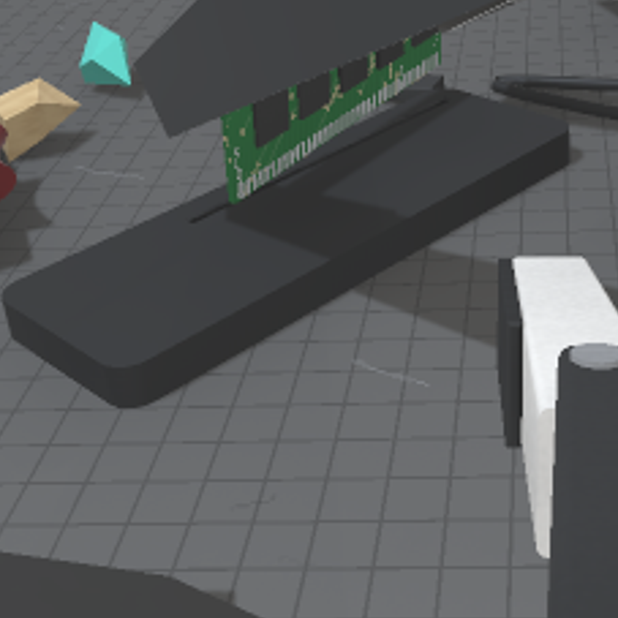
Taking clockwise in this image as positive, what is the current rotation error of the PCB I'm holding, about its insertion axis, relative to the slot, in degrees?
-10.2°
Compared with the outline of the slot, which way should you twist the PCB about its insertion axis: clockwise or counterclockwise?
Twist it clockwise.
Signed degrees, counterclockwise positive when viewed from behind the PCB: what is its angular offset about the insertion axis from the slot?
+10.2
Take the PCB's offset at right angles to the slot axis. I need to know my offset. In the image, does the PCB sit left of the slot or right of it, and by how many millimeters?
Right of it, 4.2 mm
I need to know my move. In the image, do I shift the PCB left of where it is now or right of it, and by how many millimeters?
Left of it, 4.2 mm
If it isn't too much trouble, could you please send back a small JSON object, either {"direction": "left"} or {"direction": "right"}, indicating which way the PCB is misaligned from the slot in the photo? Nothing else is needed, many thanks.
{"direction": "right"}
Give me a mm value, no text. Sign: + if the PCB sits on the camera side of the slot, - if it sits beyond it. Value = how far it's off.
-2.9
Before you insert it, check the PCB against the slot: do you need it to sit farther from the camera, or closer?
Closer
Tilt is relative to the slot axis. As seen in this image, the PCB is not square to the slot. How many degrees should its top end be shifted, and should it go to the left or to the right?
3.9 degrees, to the left
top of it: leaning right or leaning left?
right
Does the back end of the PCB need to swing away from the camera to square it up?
Yes
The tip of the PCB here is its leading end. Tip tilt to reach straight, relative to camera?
6.5° toward the camera.
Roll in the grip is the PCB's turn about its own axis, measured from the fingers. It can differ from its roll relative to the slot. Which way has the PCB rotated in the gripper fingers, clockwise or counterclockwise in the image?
Counterclockwise
